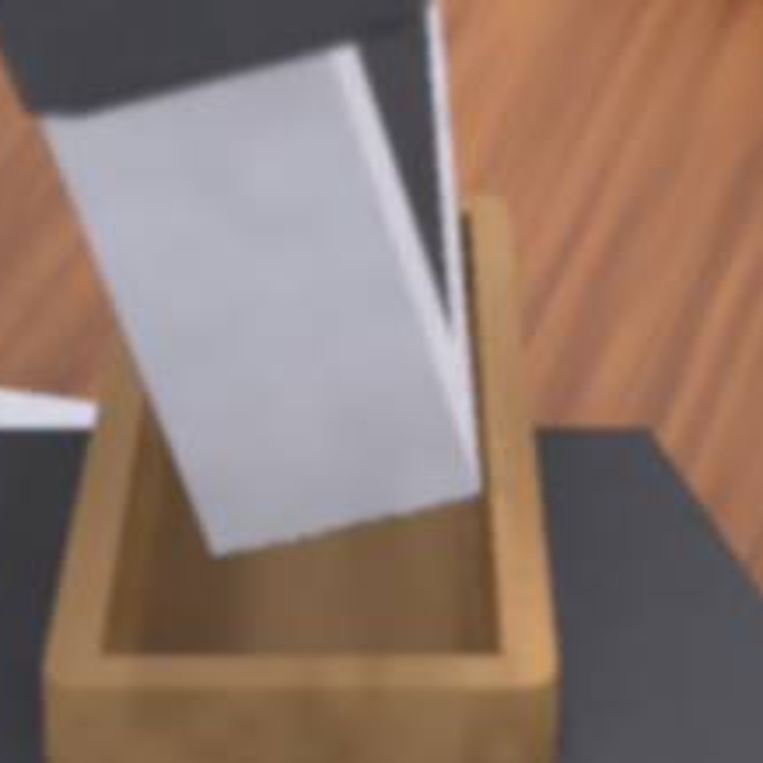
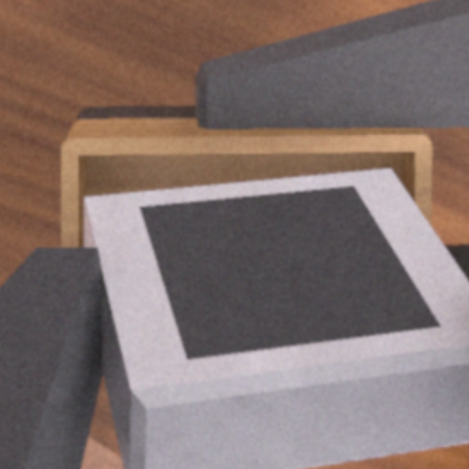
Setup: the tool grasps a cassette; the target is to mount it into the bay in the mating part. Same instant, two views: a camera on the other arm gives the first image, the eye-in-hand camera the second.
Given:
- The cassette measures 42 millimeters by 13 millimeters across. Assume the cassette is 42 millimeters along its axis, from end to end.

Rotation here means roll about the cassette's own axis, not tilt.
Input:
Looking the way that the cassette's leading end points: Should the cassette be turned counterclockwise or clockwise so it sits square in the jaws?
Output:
Counterclockwise
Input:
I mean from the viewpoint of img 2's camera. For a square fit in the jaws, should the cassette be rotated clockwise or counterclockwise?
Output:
Counterclockwise
